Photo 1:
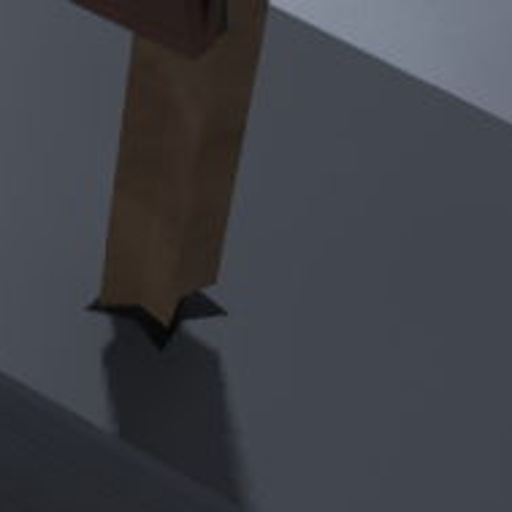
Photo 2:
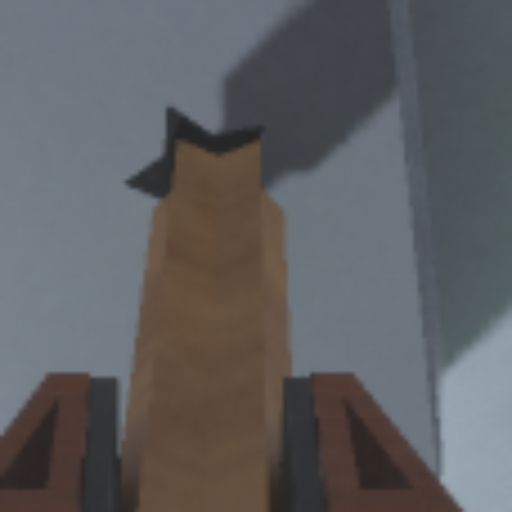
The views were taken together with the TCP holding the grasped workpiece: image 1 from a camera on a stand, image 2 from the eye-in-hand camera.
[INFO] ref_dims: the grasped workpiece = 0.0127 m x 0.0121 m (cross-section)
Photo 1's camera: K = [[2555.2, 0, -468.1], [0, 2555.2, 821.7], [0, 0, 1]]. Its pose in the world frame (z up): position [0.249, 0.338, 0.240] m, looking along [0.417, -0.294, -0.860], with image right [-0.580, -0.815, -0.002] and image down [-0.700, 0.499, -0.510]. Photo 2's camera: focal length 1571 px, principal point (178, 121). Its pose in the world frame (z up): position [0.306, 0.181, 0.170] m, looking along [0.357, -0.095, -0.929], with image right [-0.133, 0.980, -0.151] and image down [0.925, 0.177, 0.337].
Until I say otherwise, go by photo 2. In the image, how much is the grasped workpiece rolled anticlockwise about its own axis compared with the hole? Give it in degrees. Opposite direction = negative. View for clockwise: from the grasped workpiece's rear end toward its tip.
10
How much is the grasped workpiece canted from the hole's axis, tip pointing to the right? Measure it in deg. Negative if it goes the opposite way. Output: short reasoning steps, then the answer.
Tip at (218, 191)
30 mm back along its center line: (211, 351)
If it were straight, that would be at (169, 335)
The difference has a component of 44.7 px to the right
At about 12.7 px/mm, that's 44.7 / 12.7 = 3.5 mm
Its rear end leans asin(3.5 / 30) = 7° that way, so its tip points to the left
Answer: -7
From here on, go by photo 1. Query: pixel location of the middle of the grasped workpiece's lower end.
(152, 279)
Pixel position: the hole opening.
(155, 294)
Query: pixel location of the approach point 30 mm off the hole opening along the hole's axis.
(217, 87)
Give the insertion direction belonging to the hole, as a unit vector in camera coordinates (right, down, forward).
[0.00, 0.51, 0.86]
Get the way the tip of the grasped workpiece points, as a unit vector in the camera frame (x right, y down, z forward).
[0.11, 0.47, 0.88]
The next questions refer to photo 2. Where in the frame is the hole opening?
(204, 177)
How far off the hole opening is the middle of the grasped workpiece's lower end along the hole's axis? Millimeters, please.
3.8 mm
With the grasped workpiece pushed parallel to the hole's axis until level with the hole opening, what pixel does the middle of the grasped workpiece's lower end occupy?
(223, 176)
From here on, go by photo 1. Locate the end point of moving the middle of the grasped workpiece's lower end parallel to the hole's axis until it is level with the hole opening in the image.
(145, 303)
